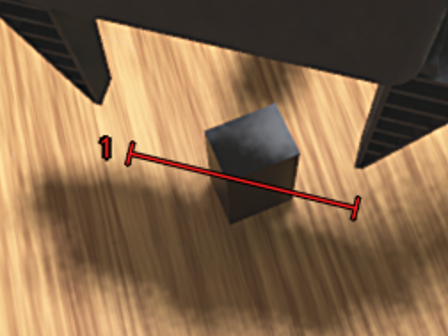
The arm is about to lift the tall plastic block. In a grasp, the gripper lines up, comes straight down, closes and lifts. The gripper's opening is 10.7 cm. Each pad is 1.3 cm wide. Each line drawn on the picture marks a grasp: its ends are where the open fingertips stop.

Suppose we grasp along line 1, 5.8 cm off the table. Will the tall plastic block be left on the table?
Yes.
